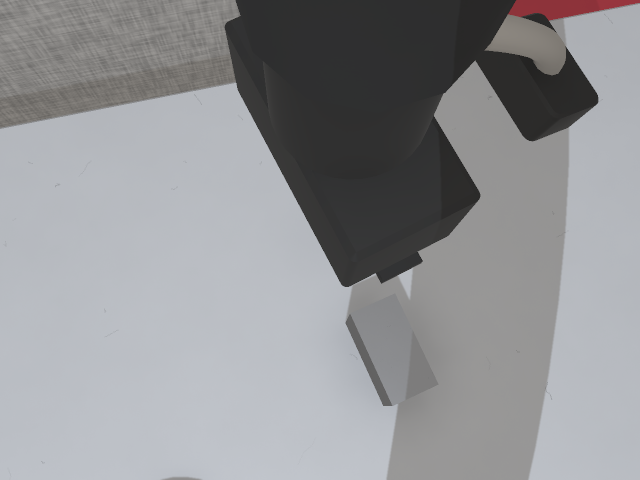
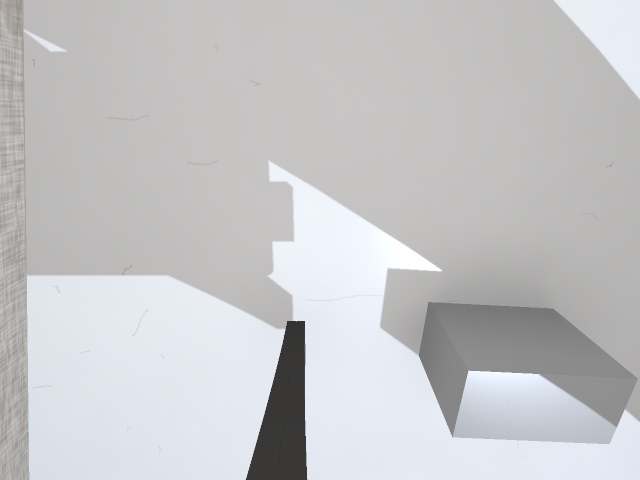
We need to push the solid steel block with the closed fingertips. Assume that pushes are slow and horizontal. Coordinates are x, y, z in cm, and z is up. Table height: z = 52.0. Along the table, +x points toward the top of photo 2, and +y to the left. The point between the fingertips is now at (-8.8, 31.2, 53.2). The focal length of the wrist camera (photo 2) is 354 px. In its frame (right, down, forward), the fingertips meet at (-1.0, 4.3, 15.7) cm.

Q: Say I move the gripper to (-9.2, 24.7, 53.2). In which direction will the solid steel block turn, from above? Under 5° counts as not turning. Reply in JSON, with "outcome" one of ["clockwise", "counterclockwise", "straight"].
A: {"outcome": "straight"}
